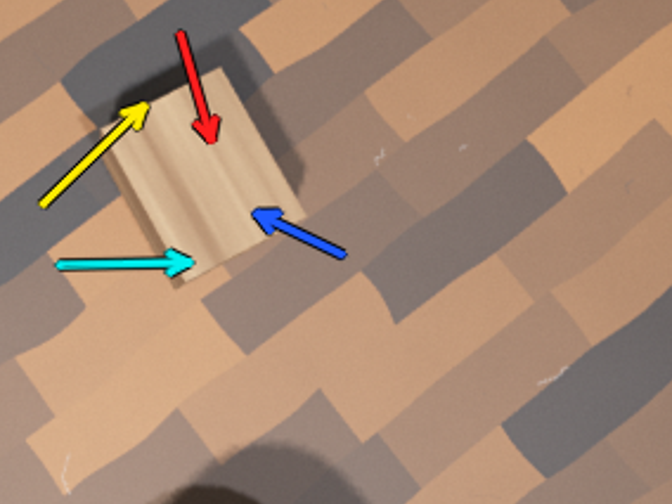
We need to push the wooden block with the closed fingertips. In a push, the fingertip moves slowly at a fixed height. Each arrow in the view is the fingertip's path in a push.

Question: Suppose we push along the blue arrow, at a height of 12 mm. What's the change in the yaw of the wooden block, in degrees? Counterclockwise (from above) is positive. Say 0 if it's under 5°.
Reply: 0
